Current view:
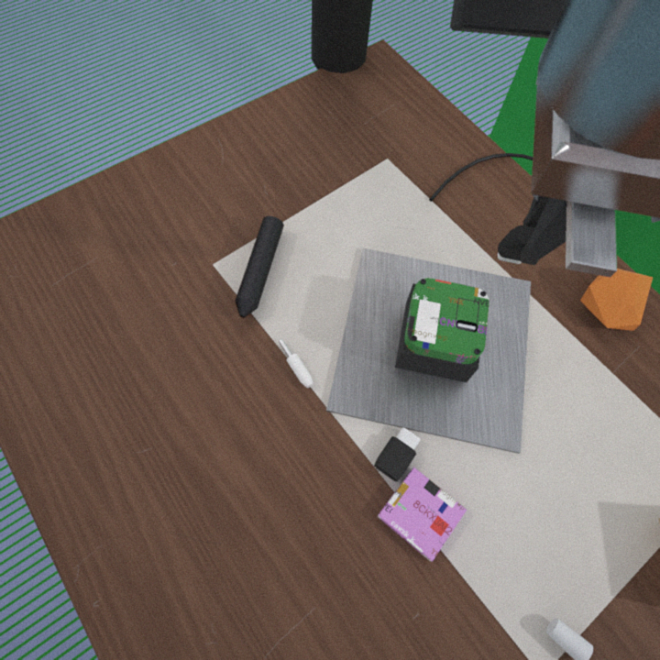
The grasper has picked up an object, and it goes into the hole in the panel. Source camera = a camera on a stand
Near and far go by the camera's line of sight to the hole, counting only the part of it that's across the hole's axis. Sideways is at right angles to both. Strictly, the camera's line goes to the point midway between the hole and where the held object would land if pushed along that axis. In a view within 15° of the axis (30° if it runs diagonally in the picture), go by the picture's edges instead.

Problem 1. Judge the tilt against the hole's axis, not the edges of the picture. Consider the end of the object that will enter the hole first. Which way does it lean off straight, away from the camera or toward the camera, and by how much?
Away from the camera, 14°

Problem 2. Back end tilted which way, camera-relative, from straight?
Toward the camera.

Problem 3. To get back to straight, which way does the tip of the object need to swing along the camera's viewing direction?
Toward the camera

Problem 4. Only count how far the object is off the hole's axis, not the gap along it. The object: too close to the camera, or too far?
Too far

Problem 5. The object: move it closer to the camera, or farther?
Closer
